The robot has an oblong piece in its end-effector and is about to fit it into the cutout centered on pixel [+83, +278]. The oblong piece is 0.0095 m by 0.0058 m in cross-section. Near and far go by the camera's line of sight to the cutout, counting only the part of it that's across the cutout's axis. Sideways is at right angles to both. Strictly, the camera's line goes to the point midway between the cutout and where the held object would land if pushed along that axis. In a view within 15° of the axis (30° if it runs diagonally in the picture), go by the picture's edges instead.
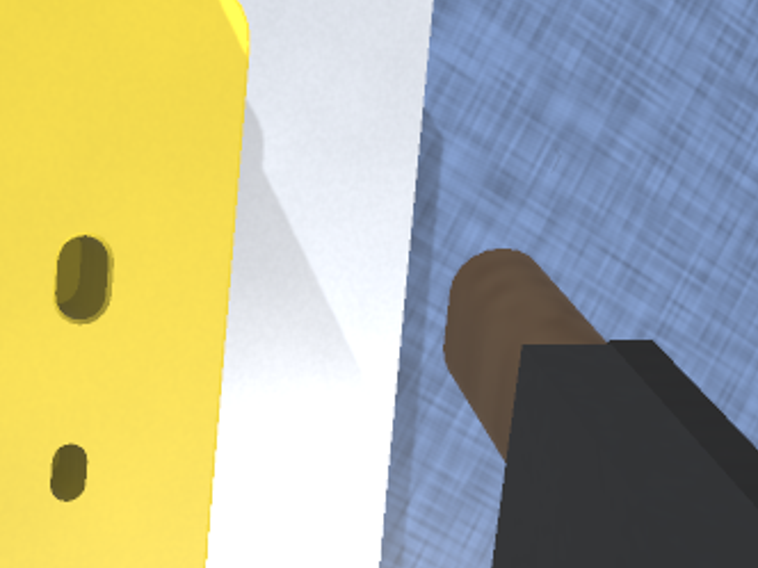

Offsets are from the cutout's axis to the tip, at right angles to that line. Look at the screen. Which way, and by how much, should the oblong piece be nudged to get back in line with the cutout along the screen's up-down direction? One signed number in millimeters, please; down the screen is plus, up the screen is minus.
+9 mm
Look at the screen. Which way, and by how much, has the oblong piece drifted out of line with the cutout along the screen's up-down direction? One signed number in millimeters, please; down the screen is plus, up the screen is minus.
-9 mm
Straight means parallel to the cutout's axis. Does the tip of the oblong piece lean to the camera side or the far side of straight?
It leans to the far side, by 9°.
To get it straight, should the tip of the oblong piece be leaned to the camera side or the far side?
Lean it 9° to the camera side.
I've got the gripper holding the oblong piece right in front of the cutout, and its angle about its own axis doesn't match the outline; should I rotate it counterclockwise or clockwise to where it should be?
Rotate it 6° clockwise.
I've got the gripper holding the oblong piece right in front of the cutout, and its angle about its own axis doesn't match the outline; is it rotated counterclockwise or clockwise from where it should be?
It's rotated 6° counterclockwise from where it should be.
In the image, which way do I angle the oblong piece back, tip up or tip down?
Tip down
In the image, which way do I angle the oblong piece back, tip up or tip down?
Tip down
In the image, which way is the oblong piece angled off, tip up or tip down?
Tip up
